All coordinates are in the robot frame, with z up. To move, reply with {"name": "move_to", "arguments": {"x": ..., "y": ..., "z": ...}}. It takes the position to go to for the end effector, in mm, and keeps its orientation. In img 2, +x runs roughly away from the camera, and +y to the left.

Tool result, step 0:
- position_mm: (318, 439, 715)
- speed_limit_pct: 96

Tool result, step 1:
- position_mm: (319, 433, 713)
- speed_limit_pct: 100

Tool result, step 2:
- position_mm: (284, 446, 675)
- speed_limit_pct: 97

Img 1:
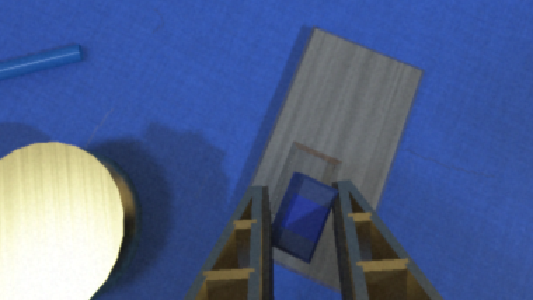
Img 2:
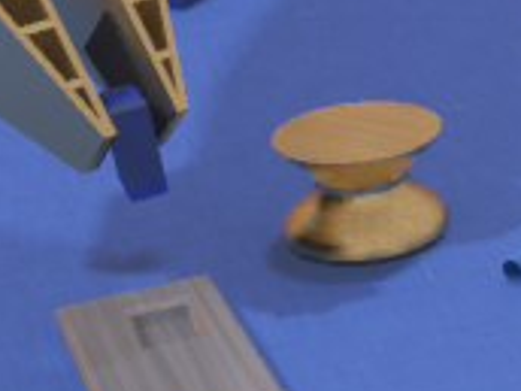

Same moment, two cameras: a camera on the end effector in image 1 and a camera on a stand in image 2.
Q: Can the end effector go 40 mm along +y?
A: {"name": "move_to", "arguments": {"x": 284, "y": 486, "z": 675}}
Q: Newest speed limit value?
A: 97%
